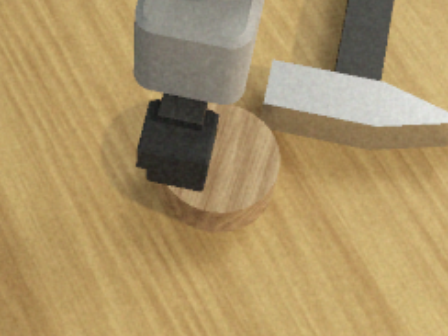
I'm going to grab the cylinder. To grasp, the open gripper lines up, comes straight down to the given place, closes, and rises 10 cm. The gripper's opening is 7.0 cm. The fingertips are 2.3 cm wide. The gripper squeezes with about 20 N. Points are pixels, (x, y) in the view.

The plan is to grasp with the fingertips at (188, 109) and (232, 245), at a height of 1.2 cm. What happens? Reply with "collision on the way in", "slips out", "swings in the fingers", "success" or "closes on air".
success
